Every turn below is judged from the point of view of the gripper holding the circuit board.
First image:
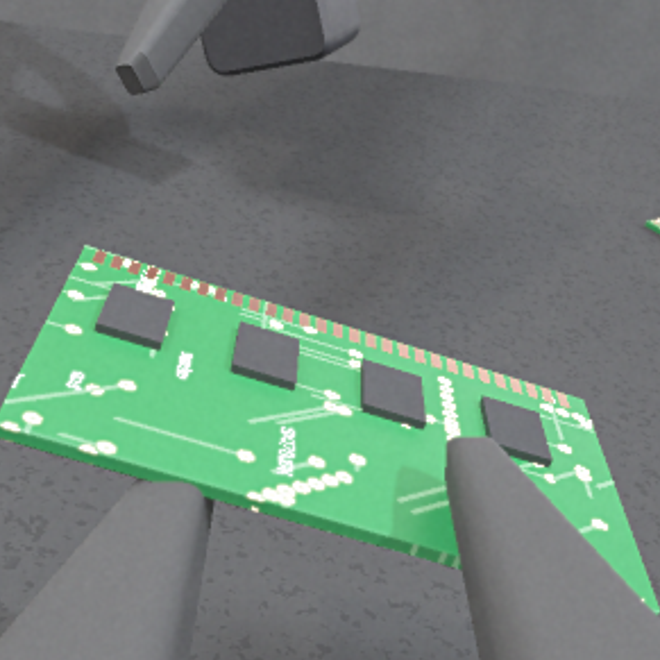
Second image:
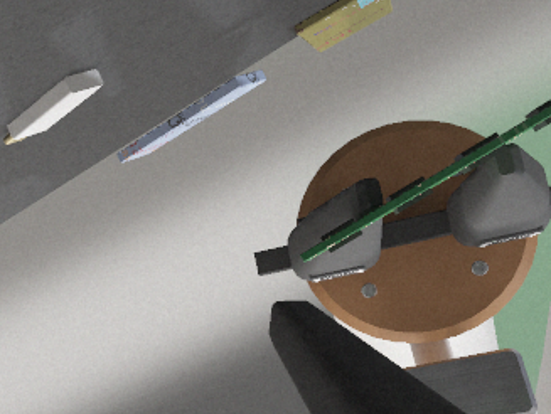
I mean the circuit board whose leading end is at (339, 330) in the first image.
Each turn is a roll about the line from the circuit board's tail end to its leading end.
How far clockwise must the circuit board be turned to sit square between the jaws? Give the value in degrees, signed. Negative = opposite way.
-19
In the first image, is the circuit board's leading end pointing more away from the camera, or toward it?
Away
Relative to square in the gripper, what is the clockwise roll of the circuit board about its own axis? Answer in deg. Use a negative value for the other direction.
19
